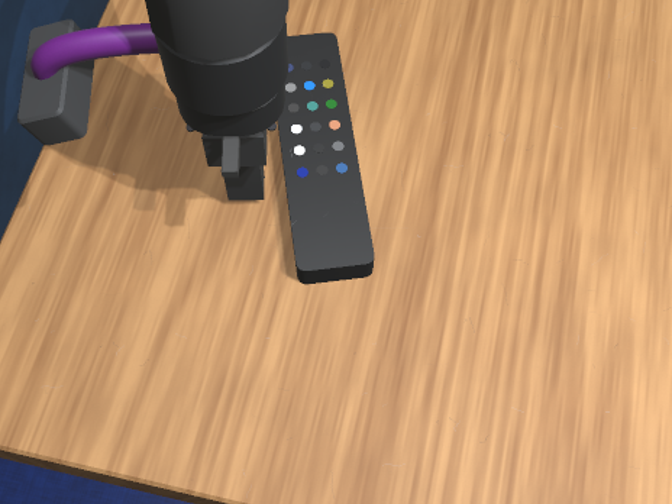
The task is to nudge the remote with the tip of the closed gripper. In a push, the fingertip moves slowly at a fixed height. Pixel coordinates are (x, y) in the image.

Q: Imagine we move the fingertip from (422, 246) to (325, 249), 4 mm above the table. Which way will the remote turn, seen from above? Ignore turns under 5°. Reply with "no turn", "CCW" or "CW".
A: CW
